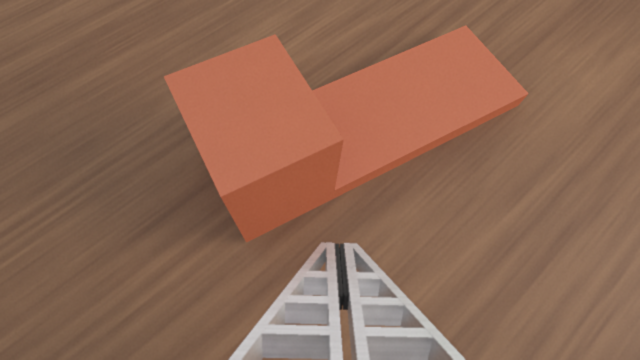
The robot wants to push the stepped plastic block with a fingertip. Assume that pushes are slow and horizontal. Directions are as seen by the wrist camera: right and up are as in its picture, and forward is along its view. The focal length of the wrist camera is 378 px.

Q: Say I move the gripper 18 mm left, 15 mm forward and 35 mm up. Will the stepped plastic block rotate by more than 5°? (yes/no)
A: yes

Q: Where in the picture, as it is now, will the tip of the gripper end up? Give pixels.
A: [289, 151]

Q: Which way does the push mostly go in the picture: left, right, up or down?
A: up

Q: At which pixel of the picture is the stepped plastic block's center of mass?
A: [314, 130]

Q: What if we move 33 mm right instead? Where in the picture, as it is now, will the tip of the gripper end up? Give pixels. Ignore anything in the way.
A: [435, 250]

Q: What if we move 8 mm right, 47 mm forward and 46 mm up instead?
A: [351, 133]

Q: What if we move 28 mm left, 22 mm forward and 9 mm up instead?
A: [265, 217]

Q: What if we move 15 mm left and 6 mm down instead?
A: [294, 267]

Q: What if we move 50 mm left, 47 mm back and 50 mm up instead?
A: [120, 61]
